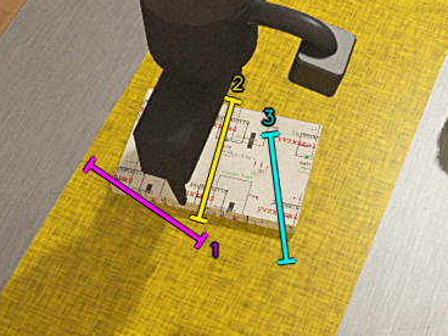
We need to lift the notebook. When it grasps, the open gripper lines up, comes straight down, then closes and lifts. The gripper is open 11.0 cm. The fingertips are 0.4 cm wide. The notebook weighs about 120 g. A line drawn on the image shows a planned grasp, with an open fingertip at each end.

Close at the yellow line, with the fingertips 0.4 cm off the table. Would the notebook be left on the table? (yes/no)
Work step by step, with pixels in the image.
Open fingertips: (198, 219) and (233, 100)
Way in: clear.
The fingers overlap it by 0.8 cm from their tips.
Width at the pads: 9.0 cm
Once gripped, the pads press on it head-on.
Weight: about 120 g
Center of mass: (219, 158), 0.4 cm horizontally from the middle of where it's gripped
The pads can hold that.
Answer: no
